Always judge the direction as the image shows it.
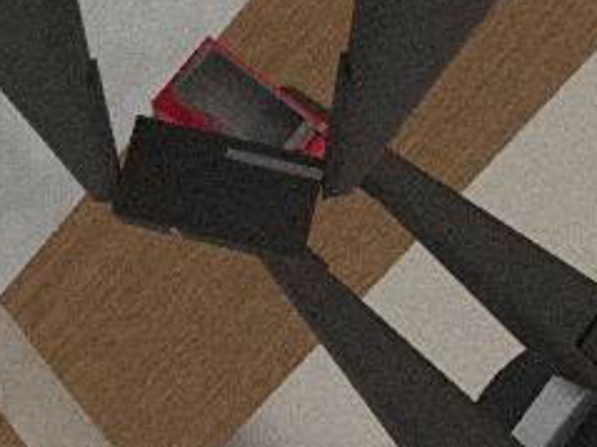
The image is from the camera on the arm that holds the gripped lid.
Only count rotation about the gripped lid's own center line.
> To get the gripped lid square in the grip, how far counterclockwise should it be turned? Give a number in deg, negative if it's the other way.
15
